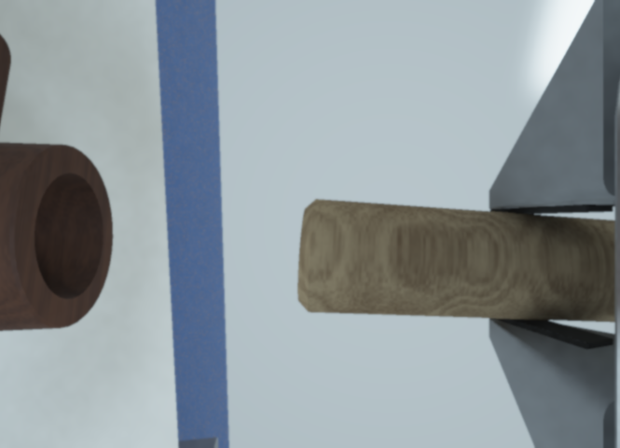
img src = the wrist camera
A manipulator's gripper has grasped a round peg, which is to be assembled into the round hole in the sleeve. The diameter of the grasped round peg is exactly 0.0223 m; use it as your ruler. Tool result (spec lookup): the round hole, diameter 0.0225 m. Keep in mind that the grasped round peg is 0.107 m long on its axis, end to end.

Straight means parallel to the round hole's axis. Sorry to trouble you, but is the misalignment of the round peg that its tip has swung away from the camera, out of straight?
Yes
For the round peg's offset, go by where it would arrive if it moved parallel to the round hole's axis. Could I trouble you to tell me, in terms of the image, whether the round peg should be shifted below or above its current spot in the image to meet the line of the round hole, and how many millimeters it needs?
Above, 4.0 mm
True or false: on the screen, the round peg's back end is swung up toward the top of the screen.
False
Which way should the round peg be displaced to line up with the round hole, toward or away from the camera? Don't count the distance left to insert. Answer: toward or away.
away
